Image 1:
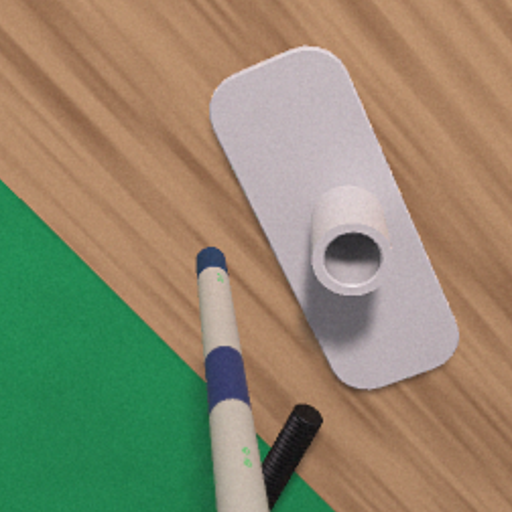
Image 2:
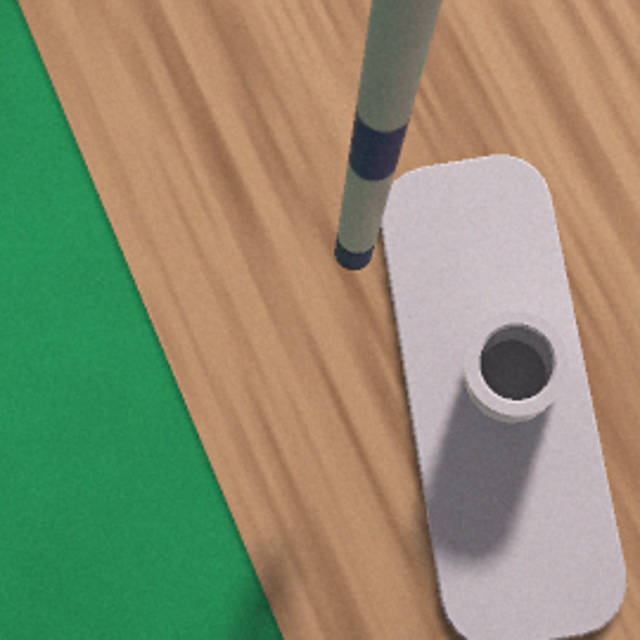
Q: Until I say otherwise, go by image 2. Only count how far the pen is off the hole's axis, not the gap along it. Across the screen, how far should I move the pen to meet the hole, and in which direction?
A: 31.0 mm to the right
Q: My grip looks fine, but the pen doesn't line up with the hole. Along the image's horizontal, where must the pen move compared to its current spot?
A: To the right of it.
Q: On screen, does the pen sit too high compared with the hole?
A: Yes
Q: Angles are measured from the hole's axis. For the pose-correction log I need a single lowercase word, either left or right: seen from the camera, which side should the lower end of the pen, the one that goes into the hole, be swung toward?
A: right
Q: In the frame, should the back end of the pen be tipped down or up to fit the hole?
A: down
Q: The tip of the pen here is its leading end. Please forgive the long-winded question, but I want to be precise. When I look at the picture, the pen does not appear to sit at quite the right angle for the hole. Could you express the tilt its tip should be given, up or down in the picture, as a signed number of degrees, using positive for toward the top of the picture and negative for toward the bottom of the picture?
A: +3°
